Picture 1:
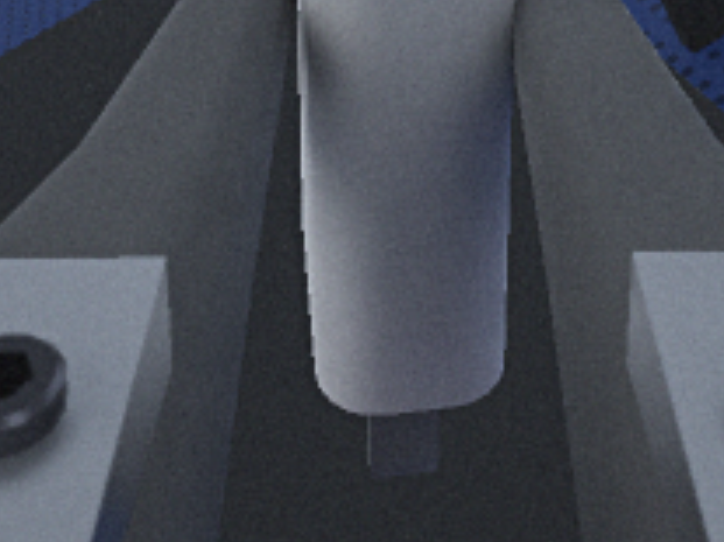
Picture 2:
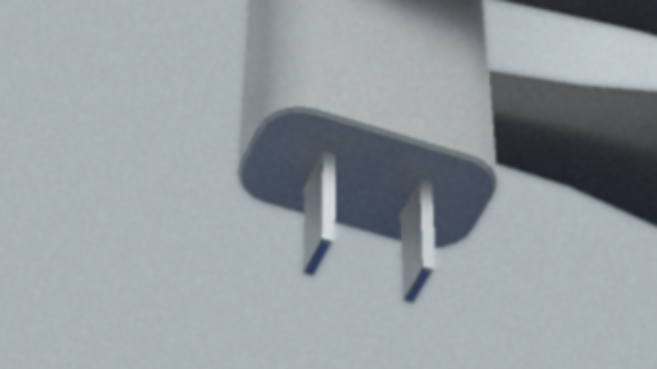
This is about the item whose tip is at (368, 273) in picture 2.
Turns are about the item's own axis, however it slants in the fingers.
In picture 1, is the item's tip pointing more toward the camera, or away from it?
away

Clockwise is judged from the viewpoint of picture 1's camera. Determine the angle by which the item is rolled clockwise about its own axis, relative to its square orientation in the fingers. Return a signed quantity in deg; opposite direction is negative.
-7

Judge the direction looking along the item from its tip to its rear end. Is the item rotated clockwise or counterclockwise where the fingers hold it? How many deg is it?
7° clockwise
